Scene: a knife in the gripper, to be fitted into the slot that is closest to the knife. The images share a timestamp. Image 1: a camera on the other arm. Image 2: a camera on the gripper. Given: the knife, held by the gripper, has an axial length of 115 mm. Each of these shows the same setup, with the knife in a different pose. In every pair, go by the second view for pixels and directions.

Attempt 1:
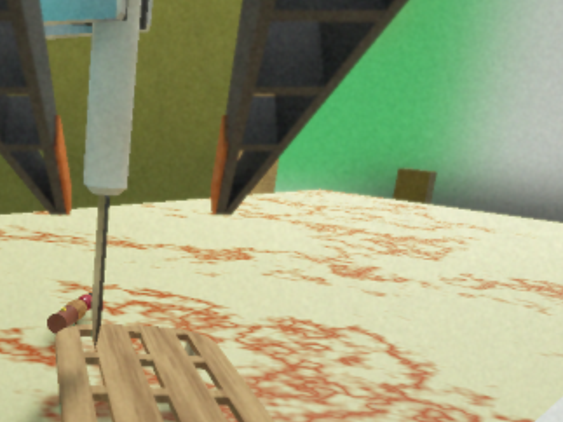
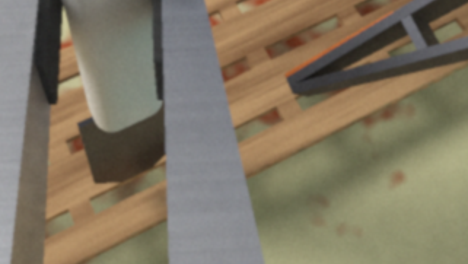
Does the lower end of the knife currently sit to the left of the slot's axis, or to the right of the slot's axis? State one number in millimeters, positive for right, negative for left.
0.6
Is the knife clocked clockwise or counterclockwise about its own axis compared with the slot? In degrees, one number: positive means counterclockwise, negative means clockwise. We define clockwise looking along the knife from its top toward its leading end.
0
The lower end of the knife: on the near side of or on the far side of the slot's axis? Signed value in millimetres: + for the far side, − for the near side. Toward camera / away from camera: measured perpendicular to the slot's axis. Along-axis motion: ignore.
-0.6

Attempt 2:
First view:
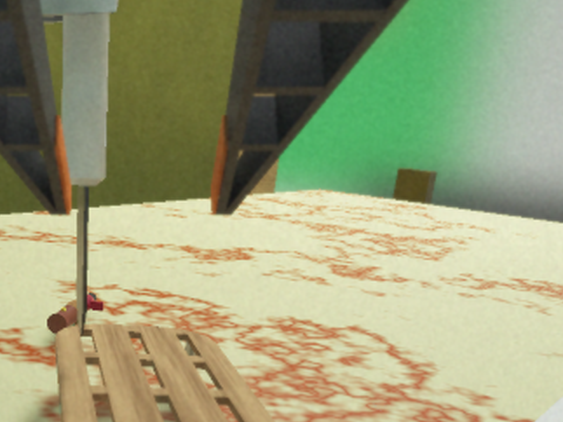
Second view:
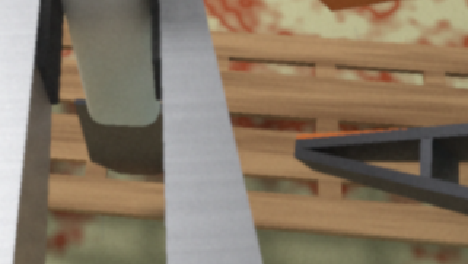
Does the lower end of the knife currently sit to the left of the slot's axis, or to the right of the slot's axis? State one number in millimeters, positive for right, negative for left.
-4.0
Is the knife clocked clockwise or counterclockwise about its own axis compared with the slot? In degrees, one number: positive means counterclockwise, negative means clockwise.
2
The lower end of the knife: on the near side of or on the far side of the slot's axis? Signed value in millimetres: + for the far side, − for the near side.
-3.6

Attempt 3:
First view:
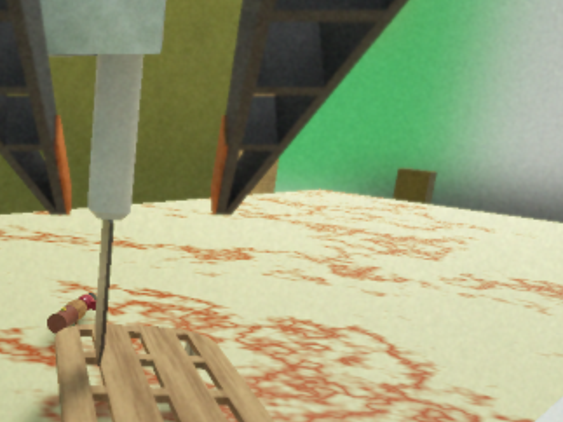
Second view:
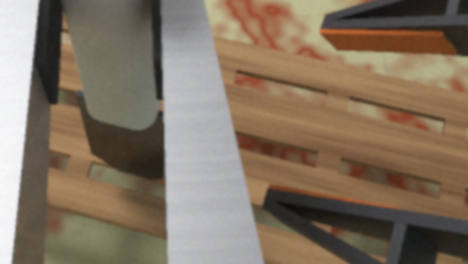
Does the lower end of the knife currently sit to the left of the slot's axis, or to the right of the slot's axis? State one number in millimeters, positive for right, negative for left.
0.3
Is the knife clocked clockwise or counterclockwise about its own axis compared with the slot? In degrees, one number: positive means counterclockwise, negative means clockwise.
0
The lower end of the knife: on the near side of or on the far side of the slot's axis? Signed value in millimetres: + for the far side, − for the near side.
0.5

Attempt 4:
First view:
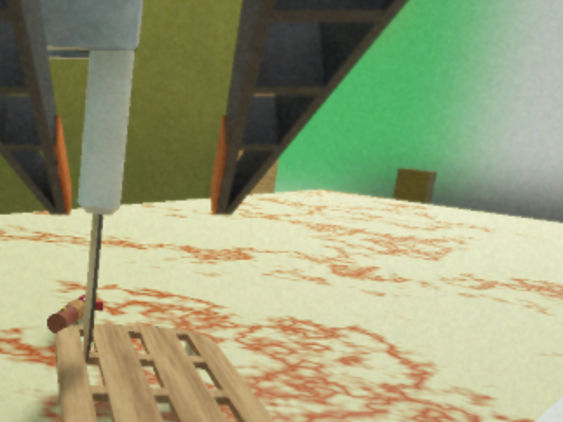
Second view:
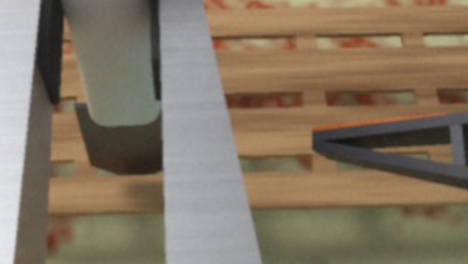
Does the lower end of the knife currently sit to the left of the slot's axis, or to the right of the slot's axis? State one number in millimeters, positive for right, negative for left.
-2.1
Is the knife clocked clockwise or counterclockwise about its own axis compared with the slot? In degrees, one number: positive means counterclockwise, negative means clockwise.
0
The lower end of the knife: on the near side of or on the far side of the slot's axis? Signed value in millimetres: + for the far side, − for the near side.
-2.7
